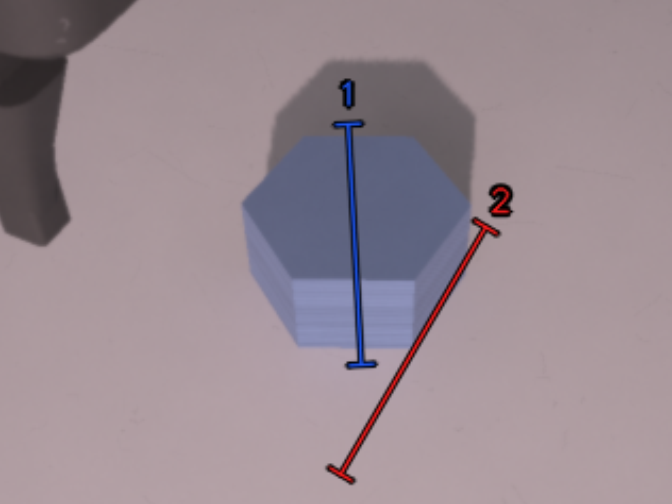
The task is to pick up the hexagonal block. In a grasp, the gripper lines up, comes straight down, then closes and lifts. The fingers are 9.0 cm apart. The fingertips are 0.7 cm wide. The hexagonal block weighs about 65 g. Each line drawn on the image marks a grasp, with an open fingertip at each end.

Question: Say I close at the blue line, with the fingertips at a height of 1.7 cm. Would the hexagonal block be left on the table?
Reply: No.
